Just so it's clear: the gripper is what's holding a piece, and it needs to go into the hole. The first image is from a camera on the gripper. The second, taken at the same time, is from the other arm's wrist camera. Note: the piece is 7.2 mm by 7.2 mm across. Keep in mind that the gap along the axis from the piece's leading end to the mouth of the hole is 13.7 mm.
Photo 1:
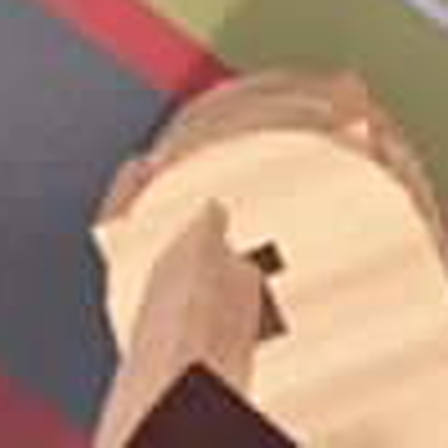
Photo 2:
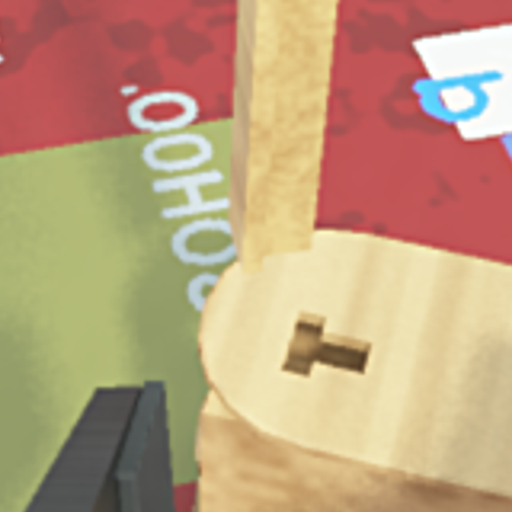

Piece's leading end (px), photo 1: (216, 258)
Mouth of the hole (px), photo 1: (249, 300)
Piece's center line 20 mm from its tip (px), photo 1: (204, 317)
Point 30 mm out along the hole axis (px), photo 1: (236, 392)
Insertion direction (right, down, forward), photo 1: [-0.07, -0.29, 0.95]
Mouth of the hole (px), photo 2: (329, 349)
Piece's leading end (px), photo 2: (271, 242)
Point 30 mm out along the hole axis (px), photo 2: (354, 141)
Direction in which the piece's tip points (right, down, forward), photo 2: [-0.02, 0.69, 0.73]
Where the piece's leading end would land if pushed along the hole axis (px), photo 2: (264, 329)
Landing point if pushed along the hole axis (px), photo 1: (223, 224)
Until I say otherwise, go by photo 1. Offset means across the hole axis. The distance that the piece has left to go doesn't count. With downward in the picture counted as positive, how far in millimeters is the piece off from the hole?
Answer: -6.7 mm
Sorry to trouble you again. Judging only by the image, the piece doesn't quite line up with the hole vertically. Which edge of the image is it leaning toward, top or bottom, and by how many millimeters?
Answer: Top, 6.7 mm
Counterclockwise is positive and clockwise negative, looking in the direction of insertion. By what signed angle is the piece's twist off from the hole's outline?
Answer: +26°
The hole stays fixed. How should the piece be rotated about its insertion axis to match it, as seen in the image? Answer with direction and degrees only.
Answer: clockwise 26 degrees
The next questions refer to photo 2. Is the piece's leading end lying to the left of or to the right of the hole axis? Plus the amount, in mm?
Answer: Left, 6.8 mm
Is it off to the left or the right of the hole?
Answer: left
